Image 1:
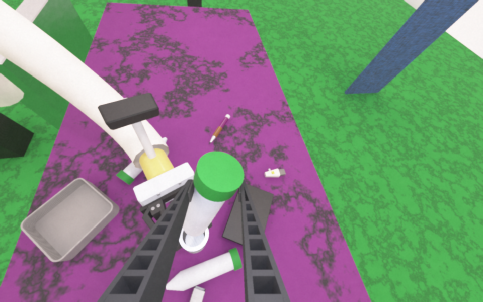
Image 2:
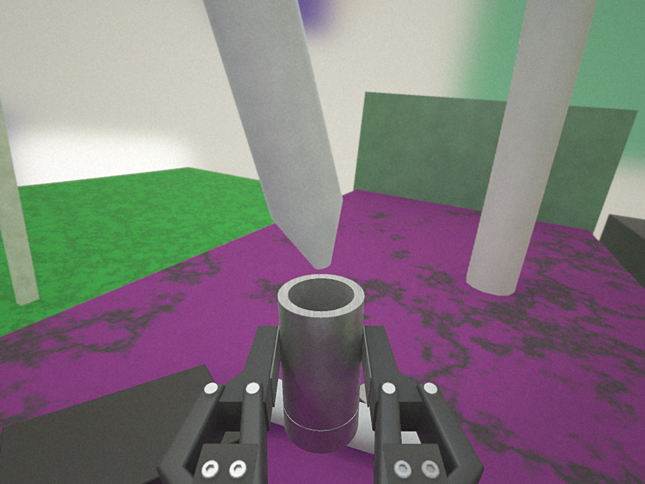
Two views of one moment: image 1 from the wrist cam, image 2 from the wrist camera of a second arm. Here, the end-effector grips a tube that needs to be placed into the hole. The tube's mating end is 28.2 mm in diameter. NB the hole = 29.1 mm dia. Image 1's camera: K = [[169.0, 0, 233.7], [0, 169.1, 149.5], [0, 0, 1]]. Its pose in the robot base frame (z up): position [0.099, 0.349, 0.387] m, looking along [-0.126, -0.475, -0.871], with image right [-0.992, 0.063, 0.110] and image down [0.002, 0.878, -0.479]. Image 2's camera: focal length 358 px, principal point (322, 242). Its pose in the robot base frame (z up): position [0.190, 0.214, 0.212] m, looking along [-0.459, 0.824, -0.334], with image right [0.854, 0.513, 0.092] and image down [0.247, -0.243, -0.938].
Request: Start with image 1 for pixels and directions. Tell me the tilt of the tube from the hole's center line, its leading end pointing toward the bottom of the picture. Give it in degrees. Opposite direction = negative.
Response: 10
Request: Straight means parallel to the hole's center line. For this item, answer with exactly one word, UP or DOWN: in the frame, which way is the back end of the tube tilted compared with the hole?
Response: UP
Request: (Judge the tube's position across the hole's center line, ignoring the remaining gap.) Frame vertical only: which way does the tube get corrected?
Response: Toward the bottom
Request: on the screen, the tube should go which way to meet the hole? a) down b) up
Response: a
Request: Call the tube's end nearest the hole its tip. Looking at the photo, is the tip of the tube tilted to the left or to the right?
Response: To the left.
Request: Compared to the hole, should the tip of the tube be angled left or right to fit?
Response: Right.
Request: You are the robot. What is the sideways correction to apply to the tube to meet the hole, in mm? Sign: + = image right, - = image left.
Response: +3 mm
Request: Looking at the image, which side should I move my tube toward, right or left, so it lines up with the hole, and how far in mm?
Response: Right, 3 mm
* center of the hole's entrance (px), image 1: (193, 234)
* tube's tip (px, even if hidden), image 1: (191, 230)
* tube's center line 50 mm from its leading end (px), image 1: (199, 214)
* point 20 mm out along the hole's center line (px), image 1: (193, 232)
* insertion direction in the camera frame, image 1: [-0.17, 0.54, 0.82]
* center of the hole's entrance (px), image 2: (321, 293)
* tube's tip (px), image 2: (322, 264)
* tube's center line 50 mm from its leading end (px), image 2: (289, 143)
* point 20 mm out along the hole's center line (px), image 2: (321, 251)
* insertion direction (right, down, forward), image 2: [0.00, 0.93, 0.36]
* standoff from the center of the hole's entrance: 15 mm
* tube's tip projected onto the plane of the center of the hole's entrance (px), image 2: (322, 297)
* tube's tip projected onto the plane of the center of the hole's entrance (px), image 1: (192, 231)
